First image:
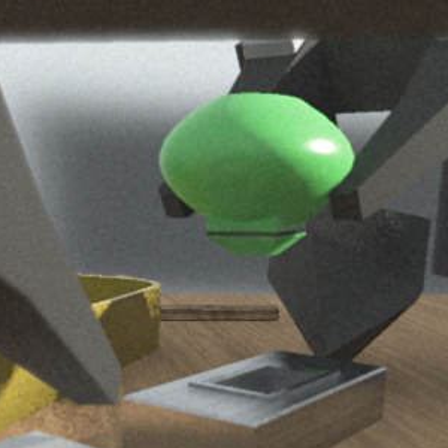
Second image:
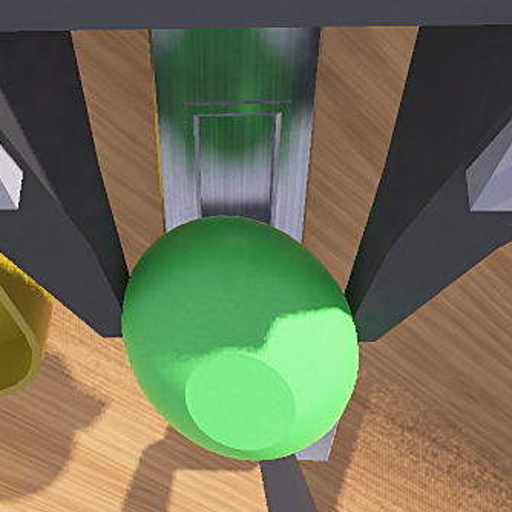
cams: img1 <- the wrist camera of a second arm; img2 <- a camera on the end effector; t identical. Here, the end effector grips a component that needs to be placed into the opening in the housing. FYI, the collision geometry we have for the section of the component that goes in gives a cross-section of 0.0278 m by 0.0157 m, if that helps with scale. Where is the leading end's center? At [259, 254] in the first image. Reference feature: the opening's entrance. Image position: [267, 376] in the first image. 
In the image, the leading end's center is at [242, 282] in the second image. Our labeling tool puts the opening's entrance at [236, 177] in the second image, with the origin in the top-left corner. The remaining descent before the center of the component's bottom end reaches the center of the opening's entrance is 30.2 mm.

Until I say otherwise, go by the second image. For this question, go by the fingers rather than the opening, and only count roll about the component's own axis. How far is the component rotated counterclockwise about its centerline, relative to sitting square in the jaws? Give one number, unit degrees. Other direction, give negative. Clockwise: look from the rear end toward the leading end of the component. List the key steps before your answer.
Across its leading end, its midline runs from [226, 285] to [257, 279]
Square in the fingers, that would run from [225, 282] to [258, 282]
So it's rolled about 15° counterclockwise
=> 15
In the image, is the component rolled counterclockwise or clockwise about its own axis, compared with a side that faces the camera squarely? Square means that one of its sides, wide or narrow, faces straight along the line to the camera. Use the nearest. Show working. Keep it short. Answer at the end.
Across its leading end, its midline runs from [226, 285] to [257, 279]
Square to the camera, that would run from [225, 282] to [258, 282]
So it's rolled about 15° counterclockwise
=> counterclockwise
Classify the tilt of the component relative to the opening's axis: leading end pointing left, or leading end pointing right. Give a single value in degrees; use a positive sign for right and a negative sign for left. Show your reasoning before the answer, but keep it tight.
Leading end at [242, 282]
30 mm back along its center line: [241, 390]
If it were straight, that would be at [249, 390]
The difference has a component of 8.1 px left
At about 5.71 px/mm, that's 8.1 / 5.71 = 1.4 mm
Its rear end leans asin(1.4 / 30) = 3° that way, so its leading end points right
=> 3
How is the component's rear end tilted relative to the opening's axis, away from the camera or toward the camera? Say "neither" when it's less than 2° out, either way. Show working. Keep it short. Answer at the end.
Leading end at [242, 282]
30 mm back along its center line: [241, 390]
If it were straight, that would be at [249, 390]
The difference has a component of 0.9 px toward the camera
At about 3.82 px/mm, that's 0.9 / 3.82 = 0.2 mm
Its rear end leans asin(0.2 / 30) = 0° that way
=> neither
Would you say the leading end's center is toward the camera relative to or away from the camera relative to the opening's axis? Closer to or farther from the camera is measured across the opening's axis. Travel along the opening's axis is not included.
away
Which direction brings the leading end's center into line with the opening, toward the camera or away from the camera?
toward
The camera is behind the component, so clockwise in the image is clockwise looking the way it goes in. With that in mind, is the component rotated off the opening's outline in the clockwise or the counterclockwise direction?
It's rotated off in the counterclockwise direction.
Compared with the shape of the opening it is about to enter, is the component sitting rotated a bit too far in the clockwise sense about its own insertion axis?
No
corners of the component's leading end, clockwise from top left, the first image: [237, 255], [252, 253], [279, 253], [266, 256]
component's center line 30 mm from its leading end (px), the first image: [259, 117]
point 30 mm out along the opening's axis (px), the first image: [272, 254]
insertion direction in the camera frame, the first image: [-0.05, 0.96, 0.28]
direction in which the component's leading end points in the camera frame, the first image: [-0.01, 0.97, 0.25]
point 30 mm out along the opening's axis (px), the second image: [242, 256]
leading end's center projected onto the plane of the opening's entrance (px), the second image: [236, 201]
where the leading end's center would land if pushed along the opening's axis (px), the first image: [253, 381]
